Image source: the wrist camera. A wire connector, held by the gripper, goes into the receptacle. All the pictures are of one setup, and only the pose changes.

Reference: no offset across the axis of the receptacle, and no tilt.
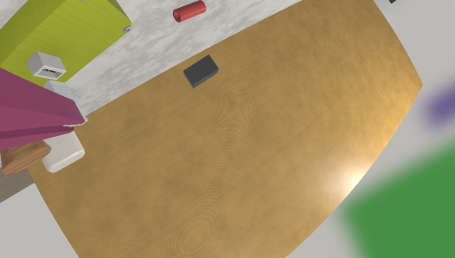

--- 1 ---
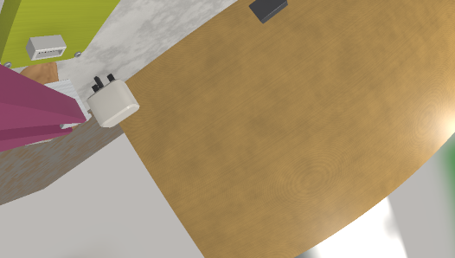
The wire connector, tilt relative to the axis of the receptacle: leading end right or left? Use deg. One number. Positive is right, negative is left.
0
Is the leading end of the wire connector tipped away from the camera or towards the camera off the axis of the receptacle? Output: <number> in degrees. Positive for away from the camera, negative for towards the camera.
0

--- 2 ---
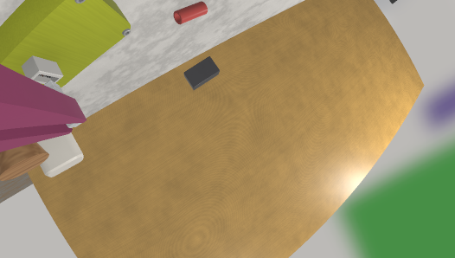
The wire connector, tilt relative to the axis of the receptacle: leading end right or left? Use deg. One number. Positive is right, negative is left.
-4
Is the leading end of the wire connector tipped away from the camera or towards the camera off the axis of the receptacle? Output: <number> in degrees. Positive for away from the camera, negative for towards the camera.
-8

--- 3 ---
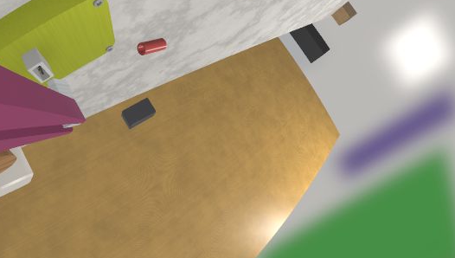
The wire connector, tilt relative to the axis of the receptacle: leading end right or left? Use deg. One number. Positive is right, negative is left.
5
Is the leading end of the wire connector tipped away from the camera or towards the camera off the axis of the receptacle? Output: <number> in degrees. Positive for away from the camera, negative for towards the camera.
-10

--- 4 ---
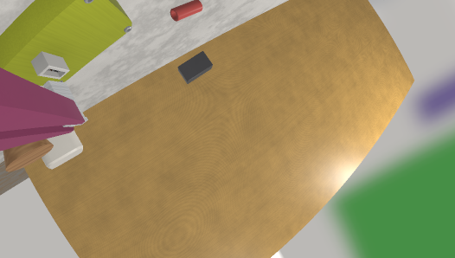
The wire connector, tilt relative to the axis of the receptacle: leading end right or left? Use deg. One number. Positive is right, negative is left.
0
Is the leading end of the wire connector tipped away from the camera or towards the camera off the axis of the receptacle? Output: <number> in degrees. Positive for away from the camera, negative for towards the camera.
0

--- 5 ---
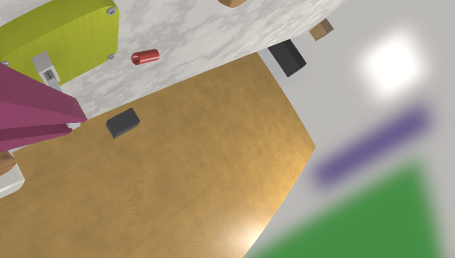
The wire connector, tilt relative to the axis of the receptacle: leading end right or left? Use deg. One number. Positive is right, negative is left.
0
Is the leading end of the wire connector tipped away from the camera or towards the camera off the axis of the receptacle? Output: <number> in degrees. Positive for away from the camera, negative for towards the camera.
-1

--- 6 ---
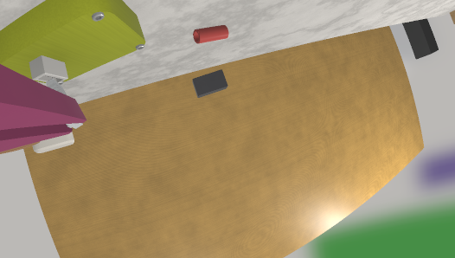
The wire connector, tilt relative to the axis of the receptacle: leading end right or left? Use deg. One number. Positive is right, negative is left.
-13
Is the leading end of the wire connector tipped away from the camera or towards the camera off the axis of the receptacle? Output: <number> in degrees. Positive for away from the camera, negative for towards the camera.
8

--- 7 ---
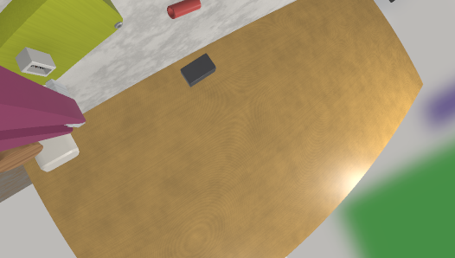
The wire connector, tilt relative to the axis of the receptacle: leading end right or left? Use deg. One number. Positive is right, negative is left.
1
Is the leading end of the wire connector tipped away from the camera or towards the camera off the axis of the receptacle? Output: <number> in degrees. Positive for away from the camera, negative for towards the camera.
0
